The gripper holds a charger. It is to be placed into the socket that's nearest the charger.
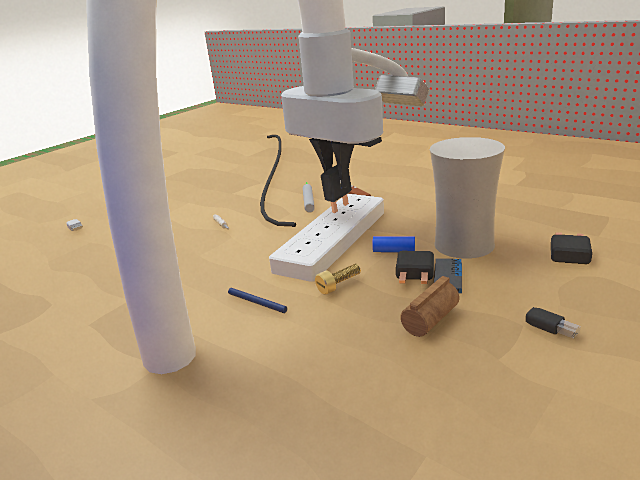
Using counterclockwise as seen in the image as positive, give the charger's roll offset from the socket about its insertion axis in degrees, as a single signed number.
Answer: -13

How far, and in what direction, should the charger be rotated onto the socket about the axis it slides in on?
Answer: 13 degrees counterclockwise

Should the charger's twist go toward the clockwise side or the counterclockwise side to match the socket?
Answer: counterclockwise

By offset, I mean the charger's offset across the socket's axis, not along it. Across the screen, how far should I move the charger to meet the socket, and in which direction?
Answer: 2.4 mm to the left

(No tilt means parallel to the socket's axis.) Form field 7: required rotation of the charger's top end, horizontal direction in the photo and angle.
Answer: Right, 4°

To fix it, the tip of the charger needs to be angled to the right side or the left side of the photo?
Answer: It needs to be angled to the left side.

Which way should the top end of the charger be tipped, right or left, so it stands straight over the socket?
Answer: It should be tipped right.
